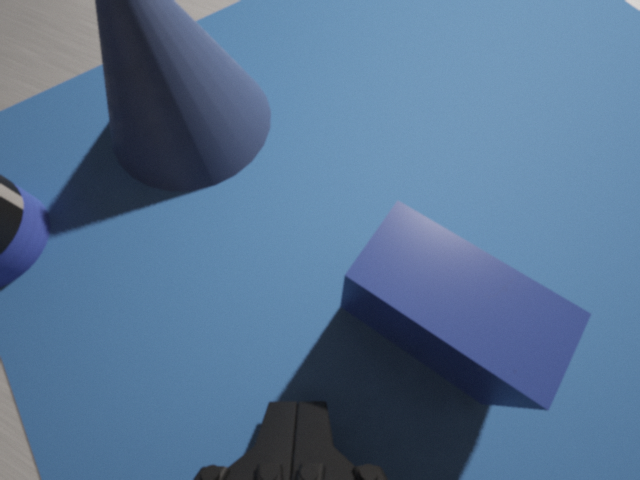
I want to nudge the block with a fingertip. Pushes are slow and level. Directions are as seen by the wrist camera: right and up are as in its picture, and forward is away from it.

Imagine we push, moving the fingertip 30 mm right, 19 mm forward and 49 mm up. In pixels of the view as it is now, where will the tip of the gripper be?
[378, 261]

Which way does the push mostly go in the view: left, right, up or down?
up

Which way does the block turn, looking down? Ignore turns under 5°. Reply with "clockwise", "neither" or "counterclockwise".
clockwise
